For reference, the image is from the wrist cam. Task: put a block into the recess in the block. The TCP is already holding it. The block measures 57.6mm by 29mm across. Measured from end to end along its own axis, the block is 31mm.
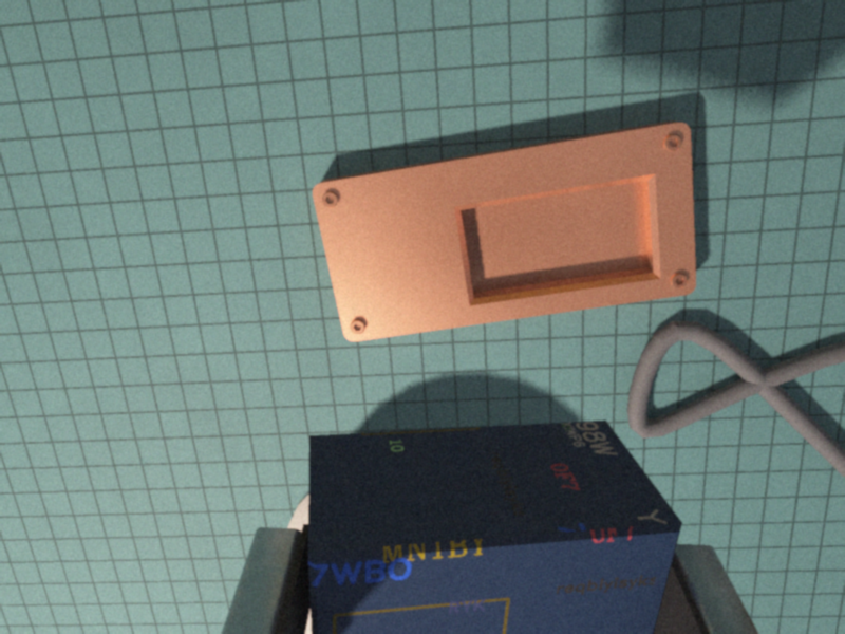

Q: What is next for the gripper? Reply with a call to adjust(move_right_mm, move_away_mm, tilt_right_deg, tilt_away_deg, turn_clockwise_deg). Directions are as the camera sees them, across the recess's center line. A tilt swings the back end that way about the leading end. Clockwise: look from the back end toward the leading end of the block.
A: adjust(37.2, -20.2, -10, -8, -12)
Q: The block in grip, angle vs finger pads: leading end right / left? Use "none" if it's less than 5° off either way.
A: Left
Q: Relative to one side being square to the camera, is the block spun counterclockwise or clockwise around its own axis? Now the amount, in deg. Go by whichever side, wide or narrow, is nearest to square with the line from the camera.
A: 18° clockwise
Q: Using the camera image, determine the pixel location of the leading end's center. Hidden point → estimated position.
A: (457, 486)
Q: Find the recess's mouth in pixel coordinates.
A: (558, 242)
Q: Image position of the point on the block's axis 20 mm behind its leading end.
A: (480, 560)
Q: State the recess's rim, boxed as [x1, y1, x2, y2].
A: [460, 180, 654, 300]
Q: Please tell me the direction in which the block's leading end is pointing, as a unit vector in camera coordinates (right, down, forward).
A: [-0.15, -0.40, 0.90]
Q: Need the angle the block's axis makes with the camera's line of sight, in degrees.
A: 40
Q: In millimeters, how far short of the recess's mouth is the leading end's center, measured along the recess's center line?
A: 93 mm
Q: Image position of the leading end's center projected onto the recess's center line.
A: (629, 356)
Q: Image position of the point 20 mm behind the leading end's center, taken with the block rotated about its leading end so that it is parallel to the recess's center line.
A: (456, 553)
